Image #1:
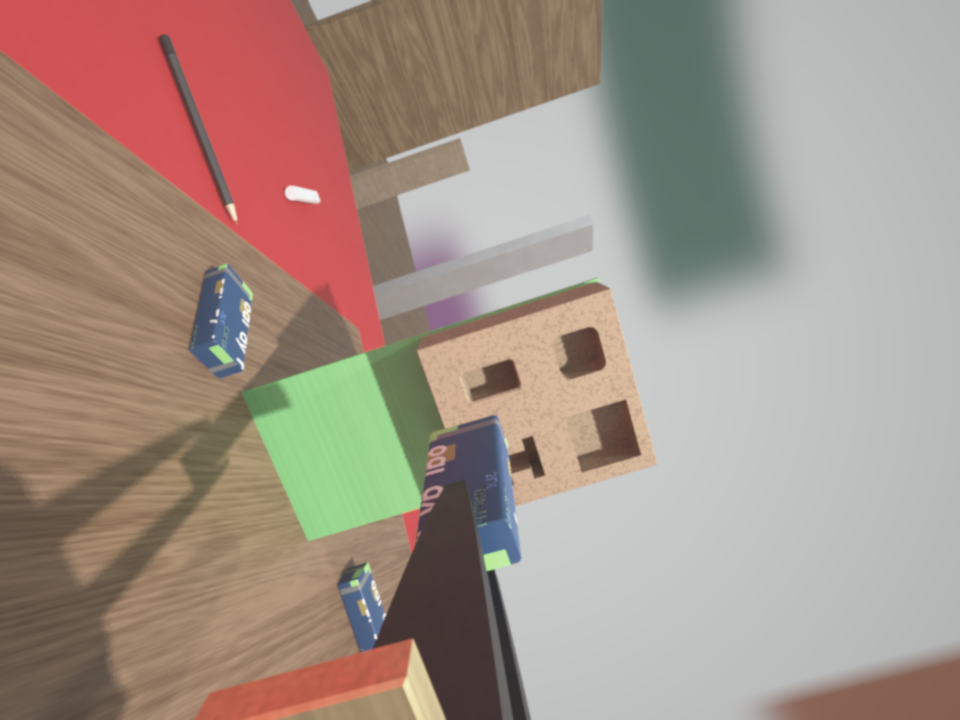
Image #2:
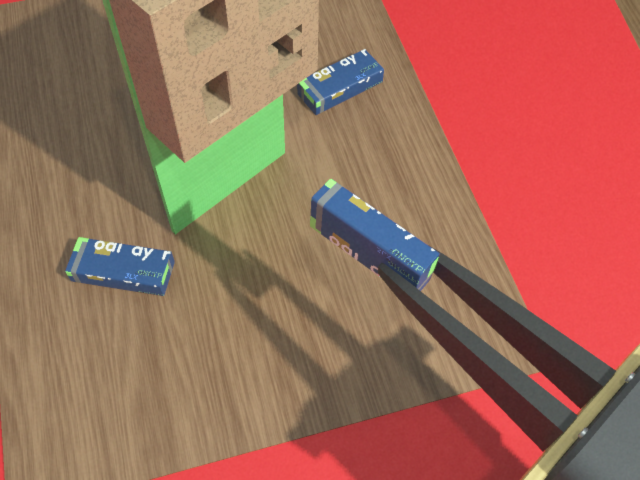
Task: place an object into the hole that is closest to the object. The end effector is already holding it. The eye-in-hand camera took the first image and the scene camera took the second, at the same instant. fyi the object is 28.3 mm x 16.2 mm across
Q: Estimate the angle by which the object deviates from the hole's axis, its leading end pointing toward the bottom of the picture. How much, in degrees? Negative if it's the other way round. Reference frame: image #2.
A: 5
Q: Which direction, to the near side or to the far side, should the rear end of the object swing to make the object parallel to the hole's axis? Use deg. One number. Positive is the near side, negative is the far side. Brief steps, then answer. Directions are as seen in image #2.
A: If it were straight, the object would be seen about 67° from end-on
It's seen about 71° from end-on
Its rear end leans 71 - 67 = 4° to the far side, so its leading end points to the near side
Final answer: 4
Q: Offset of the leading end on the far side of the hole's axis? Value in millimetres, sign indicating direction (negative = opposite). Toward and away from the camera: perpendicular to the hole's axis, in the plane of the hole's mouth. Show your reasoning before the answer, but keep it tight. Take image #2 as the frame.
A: Image #2: leading end at (320, 202), hole at (217, 97)
Image #1: leading end at (469, 440), hole at (490, 381)
Let g be the gap along the axis, d the offset away from image #2's camera, and s the offset downward in image #2
s ≈ 6.8 mm
In image #2 it looks 72.7 mm out along the axis: 0.83 g + 0.56 d - 0.01 s = 72.7
In image #1 it looks -10.1 mm across the axis (right is positive): -0.76 d - 0.65 s = -10.1
Solving: g = 82.6 mm, d = 7.5 mm
Final answer: 7.5
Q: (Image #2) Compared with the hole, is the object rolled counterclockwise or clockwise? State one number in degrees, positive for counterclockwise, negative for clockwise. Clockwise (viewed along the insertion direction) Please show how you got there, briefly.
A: Across its leading end, its midline runs from (310, 213) to (330, 193)
Matched to the hole, that would run from (310, 213) to (330, 192)
So it's rolled about 1° clockwise
Final answer: -1
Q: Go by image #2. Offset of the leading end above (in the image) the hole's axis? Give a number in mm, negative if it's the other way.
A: -6.8
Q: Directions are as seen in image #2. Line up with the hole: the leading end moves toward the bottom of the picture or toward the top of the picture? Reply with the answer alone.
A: Up
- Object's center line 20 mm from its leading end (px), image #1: (468, 467)
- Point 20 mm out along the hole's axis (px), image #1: (491, 392)
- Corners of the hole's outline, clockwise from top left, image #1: (460, 374), (511, 358), (520, 387), (470, 403)
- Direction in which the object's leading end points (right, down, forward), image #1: [-0.01, -0.35, 0.94]
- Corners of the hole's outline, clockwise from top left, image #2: (202, 87), (227, 70), (232, 107), (208, 123)
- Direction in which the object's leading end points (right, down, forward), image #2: [-0.77, -0.56, 0.30]
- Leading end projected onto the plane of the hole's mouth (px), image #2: (215, 112)
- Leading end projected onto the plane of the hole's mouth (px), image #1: (472, 381)
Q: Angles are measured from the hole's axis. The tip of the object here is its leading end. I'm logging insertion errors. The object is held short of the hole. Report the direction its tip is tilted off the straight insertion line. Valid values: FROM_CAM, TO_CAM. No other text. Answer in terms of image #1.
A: TO_CAM
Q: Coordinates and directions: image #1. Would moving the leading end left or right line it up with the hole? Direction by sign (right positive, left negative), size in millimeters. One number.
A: 10.1
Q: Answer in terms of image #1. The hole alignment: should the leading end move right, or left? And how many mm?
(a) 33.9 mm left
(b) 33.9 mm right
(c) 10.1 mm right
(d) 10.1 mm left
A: c
